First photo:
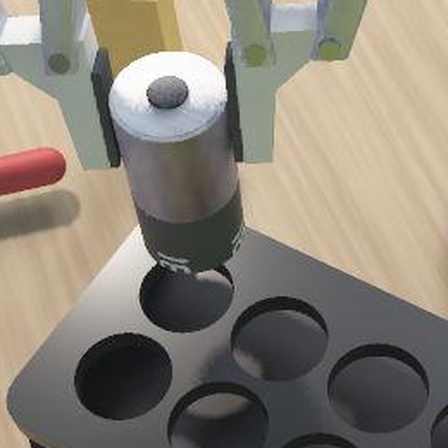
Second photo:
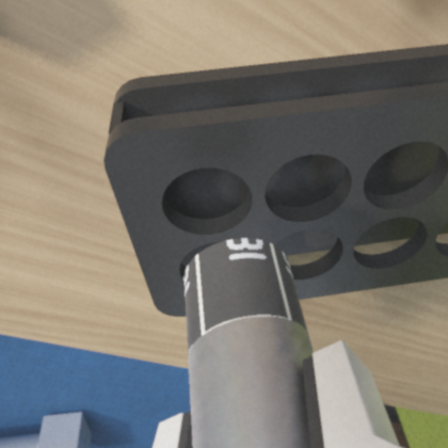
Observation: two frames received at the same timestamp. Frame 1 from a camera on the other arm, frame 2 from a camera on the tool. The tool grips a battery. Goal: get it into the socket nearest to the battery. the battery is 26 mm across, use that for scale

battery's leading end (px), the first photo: (194, 231)
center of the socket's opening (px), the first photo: (186, 291)
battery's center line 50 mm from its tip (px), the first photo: (168, 94)
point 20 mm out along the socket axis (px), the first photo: (175, 250)
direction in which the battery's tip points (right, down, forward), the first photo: [0.04, 0.49, 0.87]
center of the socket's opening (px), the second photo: (207, 203)
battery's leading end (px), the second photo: (237, 274)
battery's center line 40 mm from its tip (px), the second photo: (264, 443)
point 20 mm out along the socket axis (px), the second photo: (212, 254)
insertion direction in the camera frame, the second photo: [-0.14, -0.69, 0.71]
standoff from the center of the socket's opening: 30 mm
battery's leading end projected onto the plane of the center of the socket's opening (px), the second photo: (226, 195)
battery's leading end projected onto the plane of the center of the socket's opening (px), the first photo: (208, 294)
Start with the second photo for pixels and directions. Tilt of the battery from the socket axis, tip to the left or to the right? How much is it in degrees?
left, 1 deg
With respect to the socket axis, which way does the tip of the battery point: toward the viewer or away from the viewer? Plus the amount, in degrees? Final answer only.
away, 1 deg
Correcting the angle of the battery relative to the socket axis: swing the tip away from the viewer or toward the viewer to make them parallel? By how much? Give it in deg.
toward, 1 deg
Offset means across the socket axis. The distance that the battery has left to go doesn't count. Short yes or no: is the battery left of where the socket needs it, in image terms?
No
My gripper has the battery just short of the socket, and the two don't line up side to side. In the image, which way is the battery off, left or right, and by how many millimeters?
Right, 6 mm
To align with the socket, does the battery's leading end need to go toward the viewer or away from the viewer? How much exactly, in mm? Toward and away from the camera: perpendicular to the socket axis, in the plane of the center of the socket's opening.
away, 3 mm
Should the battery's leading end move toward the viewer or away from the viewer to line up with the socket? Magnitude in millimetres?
away, 3 mm
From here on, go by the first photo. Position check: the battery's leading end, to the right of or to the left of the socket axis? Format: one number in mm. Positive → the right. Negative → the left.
6
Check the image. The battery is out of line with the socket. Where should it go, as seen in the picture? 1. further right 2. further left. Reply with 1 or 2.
2
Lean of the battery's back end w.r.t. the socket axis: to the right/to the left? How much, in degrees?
right, 1 deg
